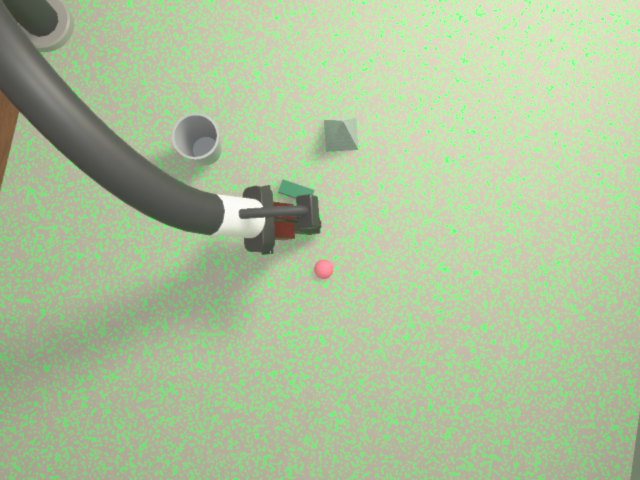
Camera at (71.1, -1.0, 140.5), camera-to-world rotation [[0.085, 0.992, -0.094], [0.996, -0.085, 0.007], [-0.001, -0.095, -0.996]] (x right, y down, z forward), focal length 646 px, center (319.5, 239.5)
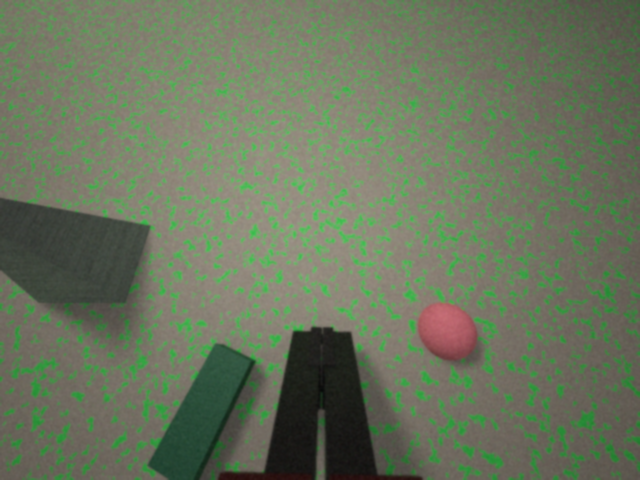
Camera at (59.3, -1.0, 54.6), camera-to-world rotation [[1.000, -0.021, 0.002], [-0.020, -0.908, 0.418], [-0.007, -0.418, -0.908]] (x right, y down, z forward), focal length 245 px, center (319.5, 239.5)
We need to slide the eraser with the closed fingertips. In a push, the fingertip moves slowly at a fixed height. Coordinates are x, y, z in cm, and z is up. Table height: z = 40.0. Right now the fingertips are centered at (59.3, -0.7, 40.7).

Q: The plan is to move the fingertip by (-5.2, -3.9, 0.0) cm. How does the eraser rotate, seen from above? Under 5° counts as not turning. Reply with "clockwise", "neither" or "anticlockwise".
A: clockwise
